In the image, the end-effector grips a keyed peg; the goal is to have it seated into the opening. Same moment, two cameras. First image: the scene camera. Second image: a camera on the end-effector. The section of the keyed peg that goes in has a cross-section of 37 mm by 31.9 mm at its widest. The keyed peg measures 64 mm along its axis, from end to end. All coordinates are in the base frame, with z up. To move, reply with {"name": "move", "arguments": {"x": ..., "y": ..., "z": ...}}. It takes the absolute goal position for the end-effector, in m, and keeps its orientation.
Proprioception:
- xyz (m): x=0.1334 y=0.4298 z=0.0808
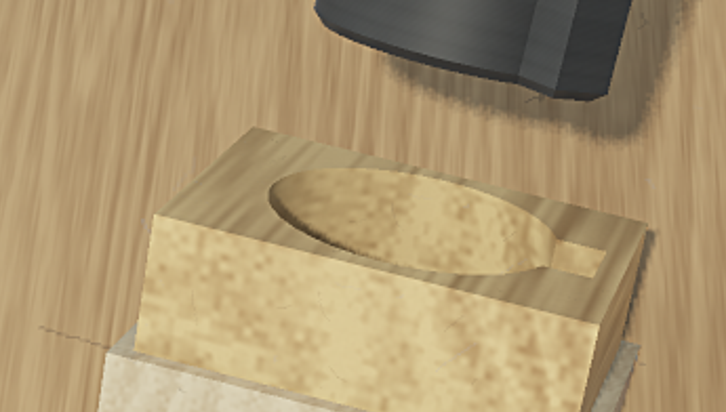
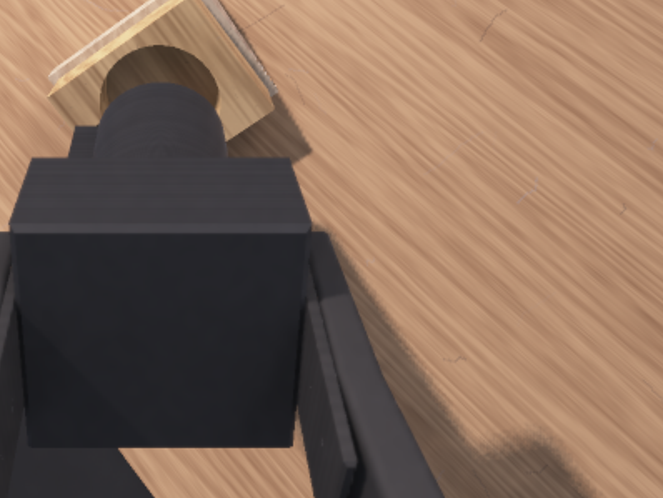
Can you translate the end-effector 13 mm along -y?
{"name": "move", "arguments": {"x": 0.1334, "y": 0.4168, "z": 0.0808}}
